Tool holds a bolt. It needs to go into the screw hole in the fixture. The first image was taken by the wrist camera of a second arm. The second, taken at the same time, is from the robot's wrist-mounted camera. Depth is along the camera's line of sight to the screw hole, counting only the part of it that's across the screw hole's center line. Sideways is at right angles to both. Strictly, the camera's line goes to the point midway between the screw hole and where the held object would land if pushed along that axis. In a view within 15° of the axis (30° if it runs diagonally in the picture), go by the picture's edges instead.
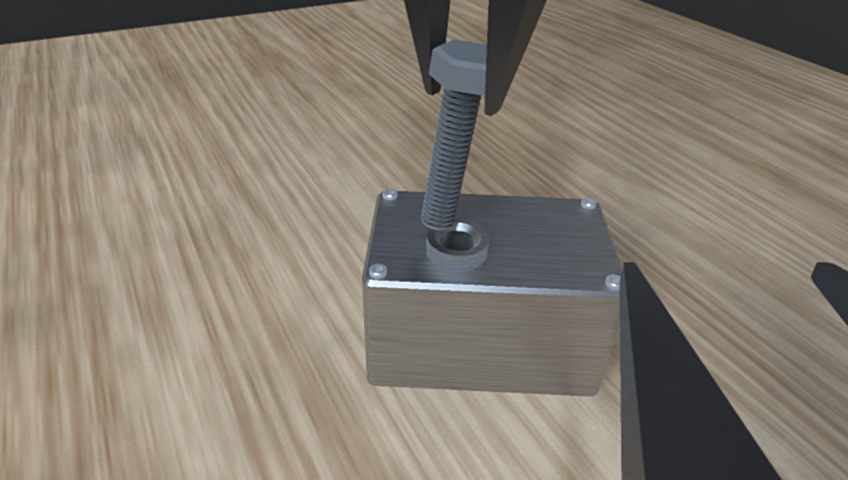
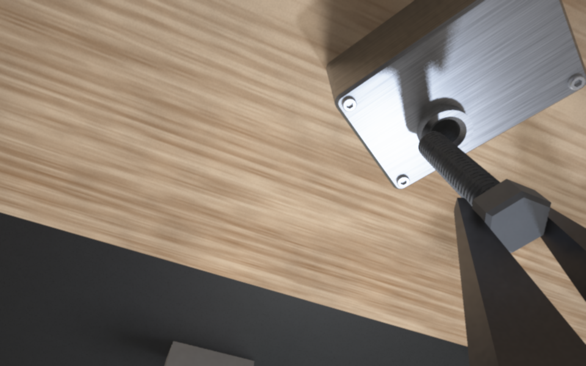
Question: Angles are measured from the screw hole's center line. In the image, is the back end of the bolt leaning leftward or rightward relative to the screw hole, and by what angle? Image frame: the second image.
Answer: Rightward, 6.7°
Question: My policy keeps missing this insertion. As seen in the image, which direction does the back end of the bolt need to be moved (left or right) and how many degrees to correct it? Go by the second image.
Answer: Left, 6.7 degrees
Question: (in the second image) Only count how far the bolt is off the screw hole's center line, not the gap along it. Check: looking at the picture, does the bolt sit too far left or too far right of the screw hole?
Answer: Too far left
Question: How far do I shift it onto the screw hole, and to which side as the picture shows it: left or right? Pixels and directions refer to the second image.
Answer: 7.3 mm to the right
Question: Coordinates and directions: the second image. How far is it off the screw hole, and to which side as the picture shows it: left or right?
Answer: 7.3 mm to the left
